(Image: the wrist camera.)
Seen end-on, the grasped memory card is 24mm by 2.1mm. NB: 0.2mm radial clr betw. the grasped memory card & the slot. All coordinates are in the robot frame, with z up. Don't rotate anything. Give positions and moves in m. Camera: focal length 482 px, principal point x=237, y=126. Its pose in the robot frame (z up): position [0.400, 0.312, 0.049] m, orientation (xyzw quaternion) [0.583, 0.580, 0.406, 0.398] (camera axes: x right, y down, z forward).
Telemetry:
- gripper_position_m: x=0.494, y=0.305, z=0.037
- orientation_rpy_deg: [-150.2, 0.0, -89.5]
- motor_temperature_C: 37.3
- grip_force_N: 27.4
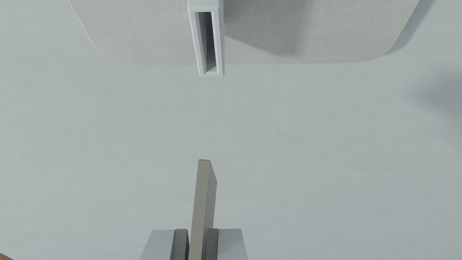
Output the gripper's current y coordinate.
0.305 m

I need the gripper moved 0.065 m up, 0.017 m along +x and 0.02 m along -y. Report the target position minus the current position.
x=0.017, y=-0.020, z=0.065

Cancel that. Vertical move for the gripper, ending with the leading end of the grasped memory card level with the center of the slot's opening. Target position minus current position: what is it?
x=0.000, y=0.000, z=-0.026
